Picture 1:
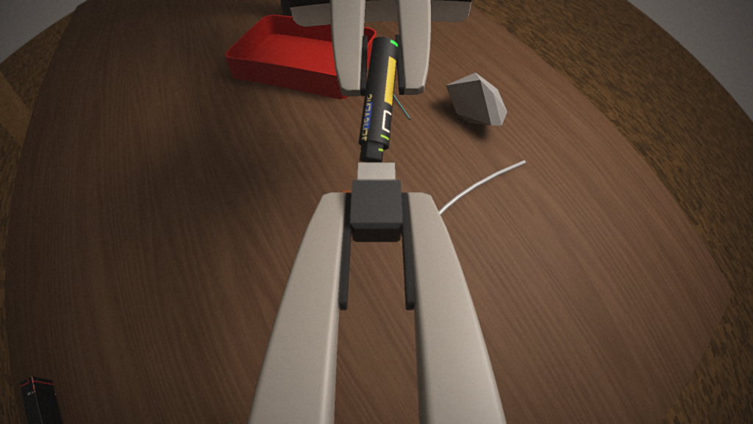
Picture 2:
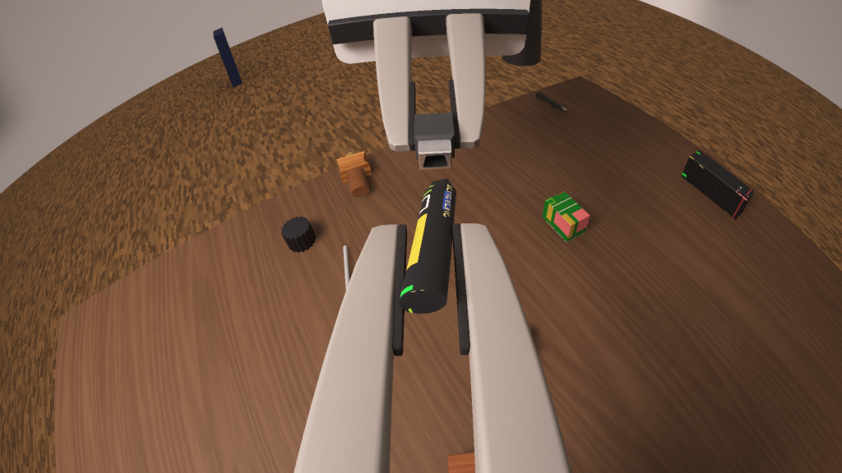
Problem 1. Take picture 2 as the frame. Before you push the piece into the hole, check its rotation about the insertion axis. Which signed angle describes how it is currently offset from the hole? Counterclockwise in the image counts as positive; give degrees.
+15.6°

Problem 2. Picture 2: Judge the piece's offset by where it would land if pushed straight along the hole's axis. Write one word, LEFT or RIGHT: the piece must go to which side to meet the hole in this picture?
LEFT

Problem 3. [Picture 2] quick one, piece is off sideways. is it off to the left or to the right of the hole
to the right

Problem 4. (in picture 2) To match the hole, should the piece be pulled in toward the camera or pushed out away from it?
Pulled in

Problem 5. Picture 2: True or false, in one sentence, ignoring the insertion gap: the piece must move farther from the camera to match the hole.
False, it must not move farther from the camera.

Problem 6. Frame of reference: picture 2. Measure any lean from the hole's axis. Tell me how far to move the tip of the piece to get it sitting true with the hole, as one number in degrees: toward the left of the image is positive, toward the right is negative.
5.6°

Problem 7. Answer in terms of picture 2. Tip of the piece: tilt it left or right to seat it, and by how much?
Left by 5.6°

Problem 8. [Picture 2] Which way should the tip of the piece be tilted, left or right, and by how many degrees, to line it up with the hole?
Left, 5.6 degrees

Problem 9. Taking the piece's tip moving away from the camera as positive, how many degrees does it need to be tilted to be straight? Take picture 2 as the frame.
-16.1°

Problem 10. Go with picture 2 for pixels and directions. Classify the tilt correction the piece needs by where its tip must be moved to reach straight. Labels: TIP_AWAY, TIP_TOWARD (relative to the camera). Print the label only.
TIP_TOWARD

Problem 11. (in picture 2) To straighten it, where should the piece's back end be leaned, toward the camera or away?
It should be leaned away from the camera.
